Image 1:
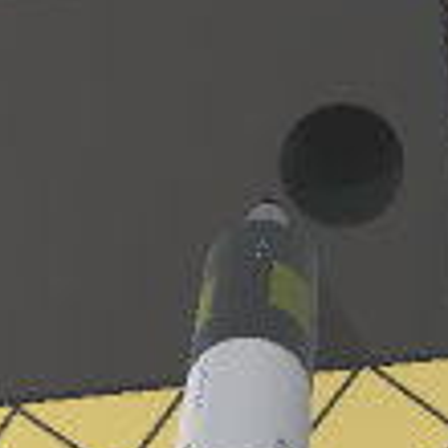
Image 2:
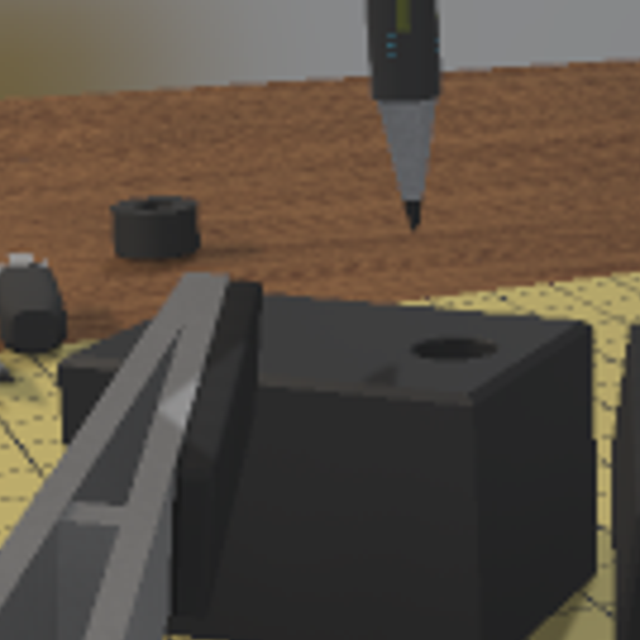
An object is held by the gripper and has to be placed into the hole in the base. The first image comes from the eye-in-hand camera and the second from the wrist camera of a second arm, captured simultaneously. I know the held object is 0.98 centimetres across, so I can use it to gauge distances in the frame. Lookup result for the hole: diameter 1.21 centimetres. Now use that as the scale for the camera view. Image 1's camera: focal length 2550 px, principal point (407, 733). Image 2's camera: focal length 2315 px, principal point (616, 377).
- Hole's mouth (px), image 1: (344, 167)
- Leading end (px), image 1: (269, 201)
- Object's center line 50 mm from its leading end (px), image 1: (247, 411)
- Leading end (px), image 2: (414, 231)
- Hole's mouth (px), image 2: (455, 348)
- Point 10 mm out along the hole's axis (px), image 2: (452, 279)
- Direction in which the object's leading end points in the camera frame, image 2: [0.03, 0.94, 0.33]
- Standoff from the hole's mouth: 16.0 mm
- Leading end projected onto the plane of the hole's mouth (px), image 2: (418, 341)
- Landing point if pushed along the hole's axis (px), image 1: (277, 159)

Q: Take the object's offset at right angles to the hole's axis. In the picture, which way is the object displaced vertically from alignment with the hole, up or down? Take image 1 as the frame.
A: Up

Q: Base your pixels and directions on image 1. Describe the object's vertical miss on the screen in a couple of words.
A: Too far up

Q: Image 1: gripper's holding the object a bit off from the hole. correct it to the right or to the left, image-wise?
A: to the right

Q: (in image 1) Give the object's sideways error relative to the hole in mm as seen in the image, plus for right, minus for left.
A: -6.5 mm

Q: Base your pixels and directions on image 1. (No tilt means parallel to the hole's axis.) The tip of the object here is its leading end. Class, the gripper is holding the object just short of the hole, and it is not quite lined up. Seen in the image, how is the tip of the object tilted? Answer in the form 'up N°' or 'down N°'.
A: up 3°

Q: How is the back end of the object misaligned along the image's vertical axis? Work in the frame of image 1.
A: Tilted down

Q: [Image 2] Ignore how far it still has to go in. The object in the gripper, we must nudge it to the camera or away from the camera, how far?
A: To the camera, 4.2 mm.

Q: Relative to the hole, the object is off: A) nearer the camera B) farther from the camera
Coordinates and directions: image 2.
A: B

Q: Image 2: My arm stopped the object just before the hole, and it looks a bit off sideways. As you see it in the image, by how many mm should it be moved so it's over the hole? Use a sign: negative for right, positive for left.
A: -5.1 mm

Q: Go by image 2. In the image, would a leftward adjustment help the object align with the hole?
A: No
